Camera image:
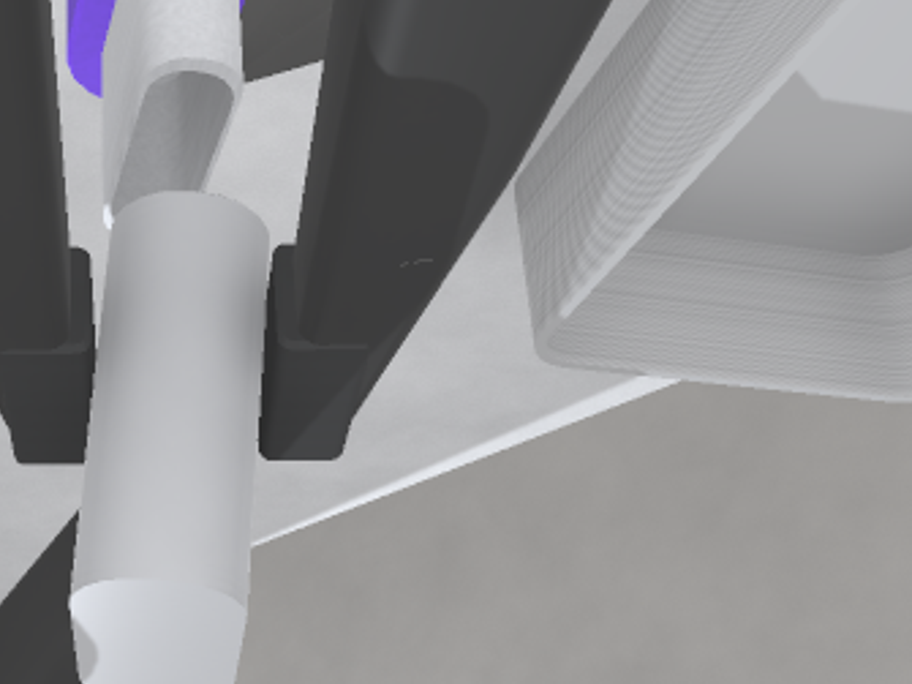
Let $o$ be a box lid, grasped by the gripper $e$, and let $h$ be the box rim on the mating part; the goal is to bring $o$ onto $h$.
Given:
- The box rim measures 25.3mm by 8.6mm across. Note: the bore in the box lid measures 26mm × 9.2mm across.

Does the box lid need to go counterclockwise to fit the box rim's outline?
No
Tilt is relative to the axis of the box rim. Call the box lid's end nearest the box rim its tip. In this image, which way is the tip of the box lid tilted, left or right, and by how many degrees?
Right, 6 degrees
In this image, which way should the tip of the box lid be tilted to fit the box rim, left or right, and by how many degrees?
Left, 6 degrees
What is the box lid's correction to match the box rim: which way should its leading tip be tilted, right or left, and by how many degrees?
Left, 6 degrees
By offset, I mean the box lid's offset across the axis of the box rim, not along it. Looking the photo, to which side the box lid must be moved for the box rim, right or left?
Left
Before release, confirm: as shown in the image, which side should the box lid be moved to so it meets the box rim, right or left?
Left
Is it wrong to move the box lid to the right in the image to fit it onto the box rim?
Yes
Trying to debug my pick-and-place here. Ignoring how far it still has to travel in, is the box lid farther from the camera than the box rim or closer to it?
Farther
